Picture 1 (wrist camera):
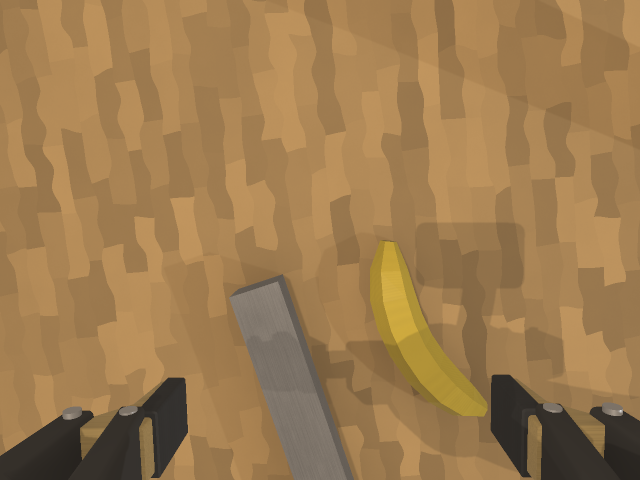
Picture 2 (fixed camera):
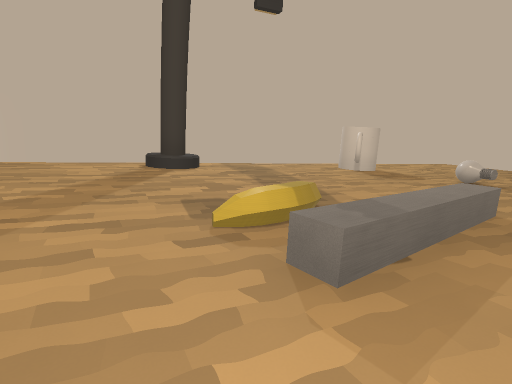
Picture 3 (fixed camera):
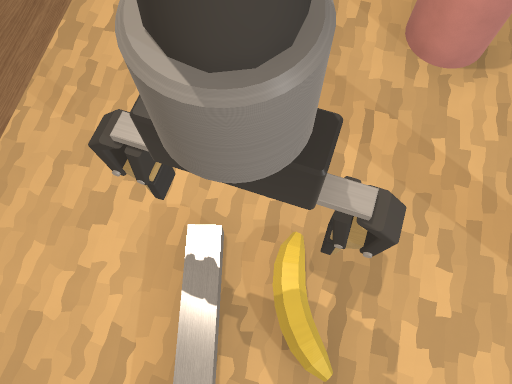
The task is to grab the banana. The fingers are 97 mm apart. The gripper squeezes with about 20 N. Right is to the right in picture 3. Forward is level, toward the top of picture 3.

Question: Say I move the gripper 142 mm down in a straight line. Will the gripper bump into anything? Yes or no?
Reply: Yes
